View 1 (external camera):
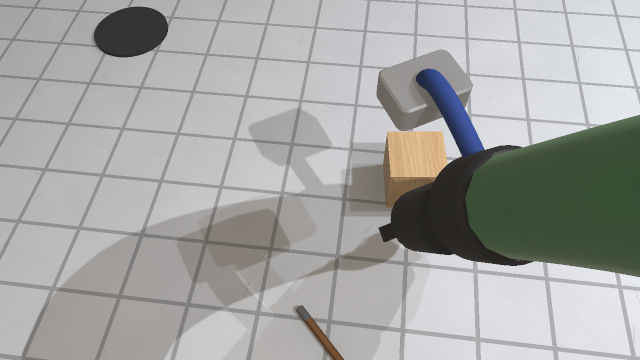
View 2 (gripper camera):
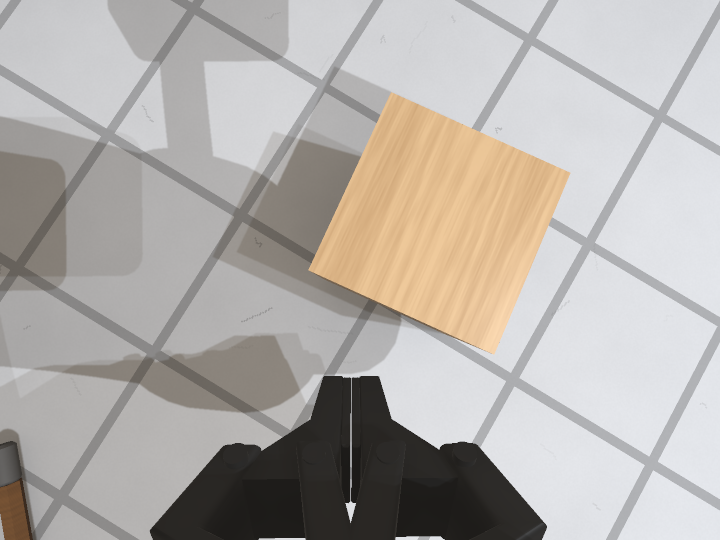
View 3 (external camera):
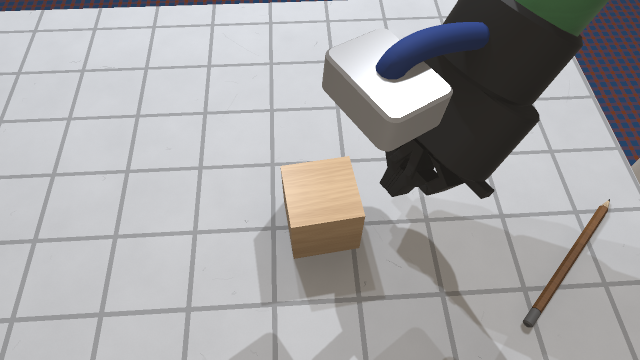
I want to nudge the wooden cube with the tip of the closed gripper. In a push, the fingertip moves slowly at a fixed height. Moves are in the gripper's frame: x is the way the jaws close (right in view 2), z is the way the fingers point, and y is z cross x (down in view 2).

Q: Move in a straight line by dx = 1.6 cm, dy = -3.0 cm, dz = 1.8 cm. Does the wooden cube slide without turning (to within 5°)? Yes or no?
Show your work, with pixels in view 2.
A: The push goes from (351, 404) to (409, 273).
In view 2, it goes mostly up.
The center of mass is at (422, 236). Projected to the push's height, it's at (432, 228).
The push's line passes through the center of mass.
Pushing up, through the center of mass, slides it with almost no turn.
Answer: Yes

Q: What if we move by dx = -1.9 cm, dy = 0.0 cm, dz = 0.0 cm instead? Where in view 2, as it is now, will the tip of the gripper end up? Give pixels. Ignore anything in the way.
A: (278, 405)
